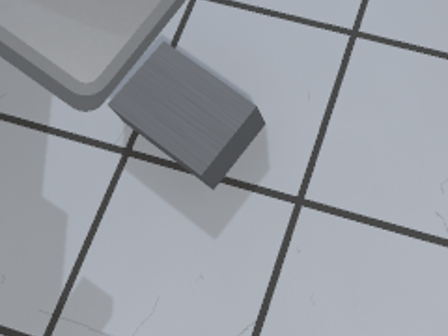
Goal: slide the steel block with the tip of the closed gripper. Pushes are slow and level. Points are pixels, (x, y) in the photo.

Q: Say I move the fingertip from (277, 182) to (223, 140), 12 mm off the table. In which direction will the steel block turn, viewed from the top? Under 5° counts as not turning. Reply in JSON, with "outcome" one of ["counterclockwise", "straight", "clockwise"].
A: {"outcome": "straight"}

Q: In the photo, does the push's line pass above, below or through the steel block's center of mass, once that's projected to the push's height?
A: Through it

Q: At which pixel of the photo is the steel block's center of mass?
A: (188, 114)
